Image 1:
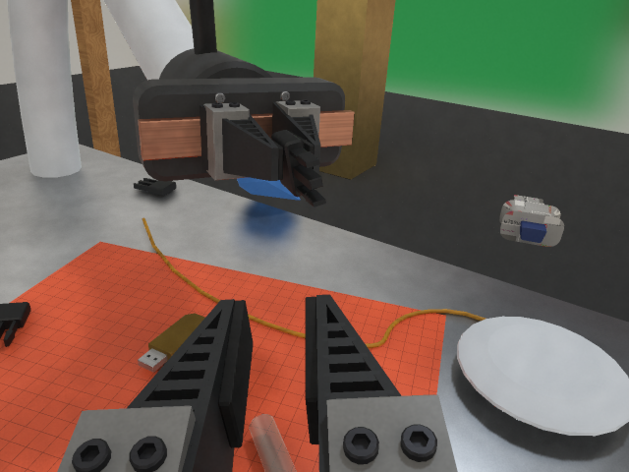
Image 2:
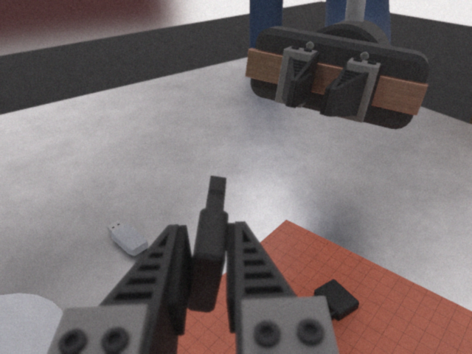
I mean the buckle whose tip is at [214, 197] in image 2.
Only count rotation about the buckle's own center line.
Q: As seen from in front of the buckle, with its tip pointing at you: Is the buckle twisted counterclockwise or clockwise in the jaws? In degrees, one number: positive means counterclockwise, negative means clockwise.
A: +13
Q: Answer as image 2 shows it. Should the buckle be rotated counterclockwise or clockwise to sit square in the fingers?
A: counterclockwise
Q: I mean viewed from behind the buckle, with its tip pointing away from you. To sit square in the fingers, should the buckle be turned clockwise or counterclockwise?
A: counterclockwise
